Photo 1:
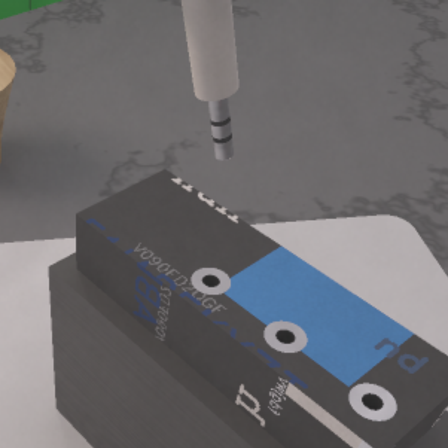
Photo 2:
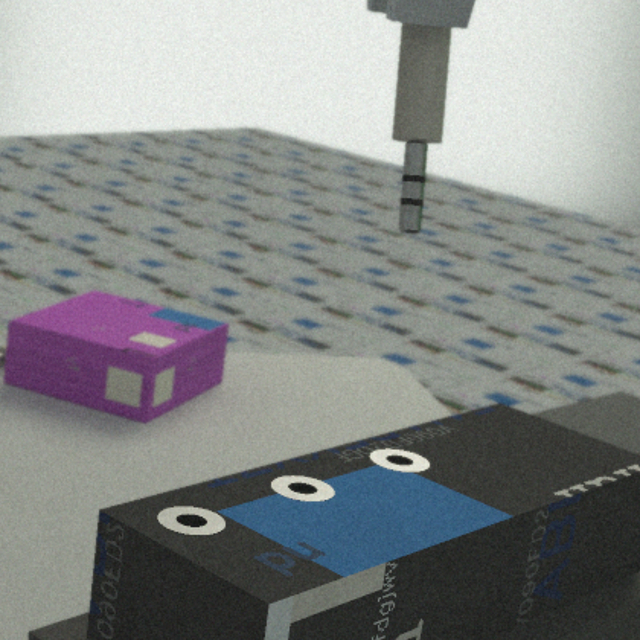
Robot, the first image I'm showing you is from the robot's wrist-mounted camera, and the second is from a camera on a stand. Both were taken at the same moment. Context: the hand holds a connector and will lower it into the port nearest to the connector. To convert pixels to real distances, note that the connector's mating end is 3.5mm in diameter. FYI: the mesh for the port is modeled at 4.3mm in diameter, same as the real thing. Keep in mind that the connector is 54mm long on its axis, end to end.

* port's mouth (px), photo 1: [210, 281]
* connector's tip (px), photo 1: [224, 157]
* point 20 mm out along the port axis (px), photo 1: [225, 212]
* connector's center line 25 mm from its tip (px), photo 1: [209, 26]
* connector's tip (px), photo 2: [409, 233]
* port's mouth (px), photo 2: [399, 460]
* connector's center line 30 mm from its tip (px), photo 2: [425, 35]
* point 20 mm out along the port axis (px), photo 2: [418, 337]
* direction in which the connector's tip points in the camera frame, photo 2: [-0.08, 1.00, 0.00]
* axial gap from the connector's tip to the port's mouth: 35.2 mm
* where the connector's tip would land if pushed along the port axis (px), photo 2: [376, 451]
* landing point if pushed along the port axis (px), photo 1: [199, 290]
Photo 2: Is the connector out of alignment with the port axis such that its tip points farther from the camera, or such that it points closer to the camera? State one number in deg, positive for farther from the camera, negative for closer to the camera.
-14.7
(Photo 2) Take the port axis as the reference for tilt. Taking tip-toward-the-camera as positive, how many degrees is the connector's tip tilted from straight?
14.7 degrees
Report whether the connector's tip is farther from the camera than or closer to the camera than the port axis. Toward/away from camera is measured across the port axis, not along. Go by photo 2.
farther
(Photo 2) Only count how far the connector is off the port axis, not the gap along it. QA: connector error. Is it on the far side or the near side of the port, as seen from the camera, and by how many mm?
Far side, 2.2 mm
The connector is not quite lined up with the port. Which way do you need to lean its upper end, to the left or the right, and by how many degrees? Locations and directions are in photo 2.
To the right, 3.7°
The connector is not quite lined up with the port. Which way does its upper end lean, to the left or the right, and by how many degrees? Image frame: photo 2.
To the left, 3.7°
